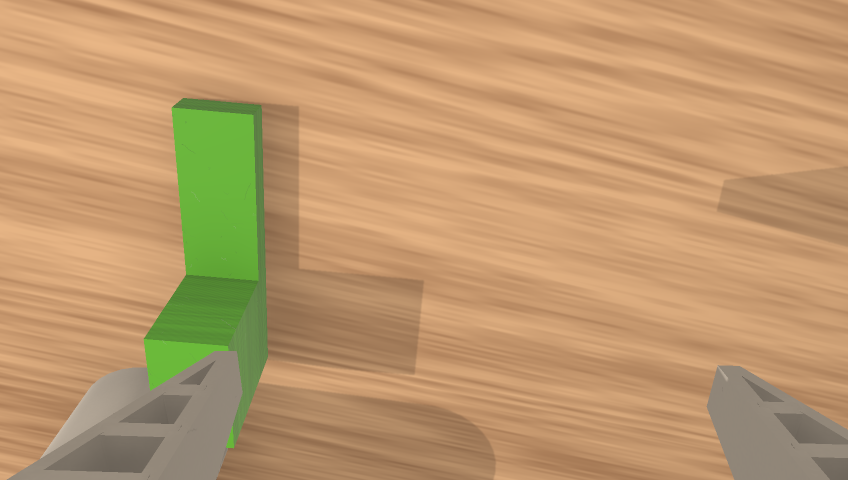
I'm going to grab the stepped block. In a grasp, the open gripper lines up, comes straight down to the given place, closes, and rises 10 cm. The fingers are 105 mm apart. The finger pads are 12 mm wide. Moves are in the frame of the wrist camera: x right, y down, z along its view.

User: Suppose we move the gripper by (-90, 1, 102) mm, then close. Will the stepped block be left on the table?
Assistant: No.
